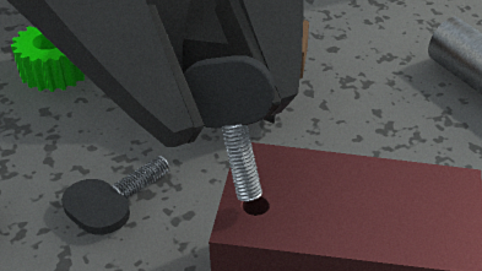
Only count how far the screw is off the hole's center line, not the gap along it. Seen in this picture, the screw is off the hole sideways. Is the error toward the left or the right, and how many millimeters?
Toward the left, 1.3 mm

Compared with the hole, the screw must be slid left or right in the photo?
Right

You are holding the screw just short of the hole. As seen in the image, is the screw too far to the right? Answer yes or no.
No

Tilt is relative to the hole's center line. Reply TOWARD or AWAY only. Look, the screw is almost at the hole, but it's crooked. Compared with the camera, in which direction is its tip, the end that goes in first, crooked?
TOWARD

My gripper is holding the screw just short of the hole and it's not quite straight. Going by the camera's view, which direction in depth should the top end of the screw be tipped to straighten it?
Toward the camera

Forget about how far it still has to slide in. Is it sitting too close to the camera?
Yes

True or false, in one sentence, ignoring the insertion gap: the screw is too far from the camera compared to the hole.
False, it is not too far from the camera.

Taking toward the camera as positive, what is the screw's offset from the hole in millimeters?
1.4 mm

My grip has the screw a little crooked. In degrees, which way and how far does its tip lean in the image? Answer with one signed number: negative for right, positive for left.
-11°

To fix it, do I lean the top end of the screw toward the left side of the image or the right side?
Right side
